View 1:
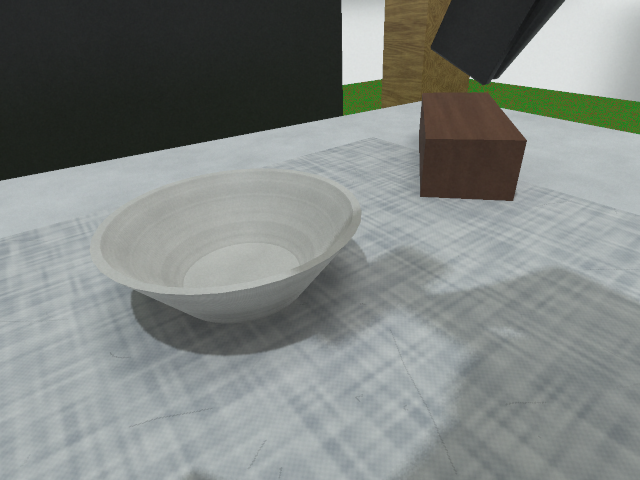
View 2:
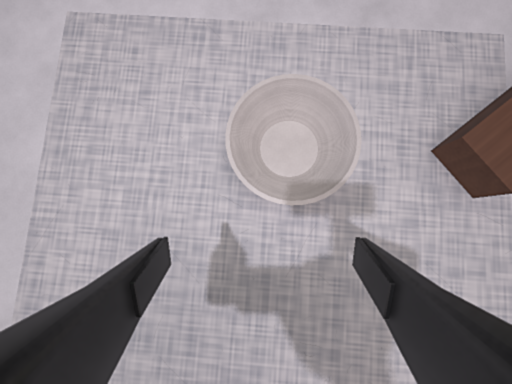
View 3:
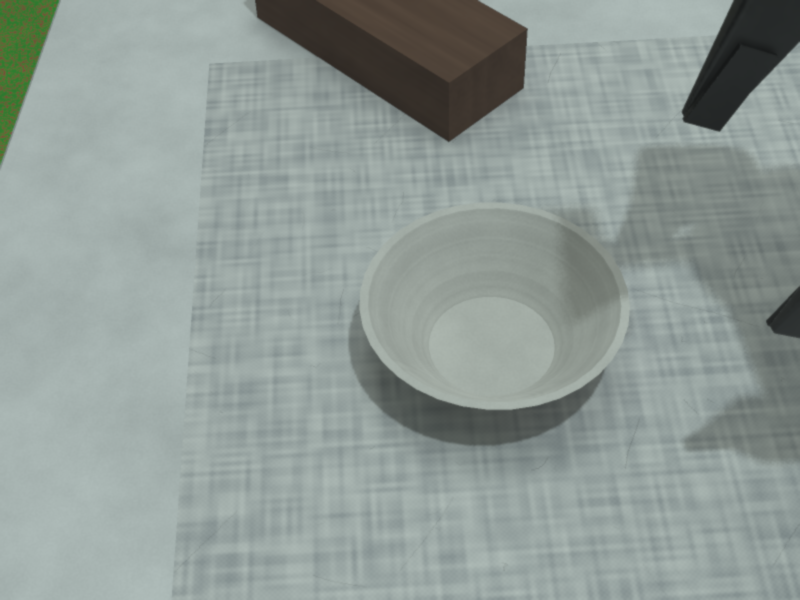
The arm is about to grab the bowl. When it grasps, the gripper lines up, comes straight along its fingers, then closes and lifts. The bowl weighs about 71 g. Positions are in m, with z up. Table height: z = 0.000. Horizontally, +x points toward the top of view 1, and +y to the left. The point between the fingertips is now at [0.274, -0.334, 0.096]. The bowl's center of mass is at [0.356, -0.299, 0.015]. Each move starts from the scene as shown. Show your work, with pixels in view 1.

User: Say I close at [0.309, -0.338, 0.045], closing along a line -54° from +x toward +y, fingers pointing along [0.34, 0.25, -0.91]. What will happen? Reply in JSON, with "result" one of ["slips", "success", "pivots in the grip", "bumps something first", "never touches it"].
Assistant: Open fingertips: [164, 313] and [429, 200]
Their height above the table: 0.045 m
Way in: clear.
Between the pads: nothing. They close 0.012 m short of it.
Answer: {"result": "never touches it"}

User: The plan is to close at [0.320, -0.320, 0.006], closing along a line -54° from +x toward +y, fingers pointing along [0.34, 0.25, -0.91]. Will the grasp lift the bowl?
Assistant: Open fingertips: [150, 384] and [375, 271]
Their height above the table: 0.006 m
Way in: clear.
The fingers overlap it by 0.032 m from their tips.
They meet a corner or a slope.
That's too steep for friction to hold.
Answer: No
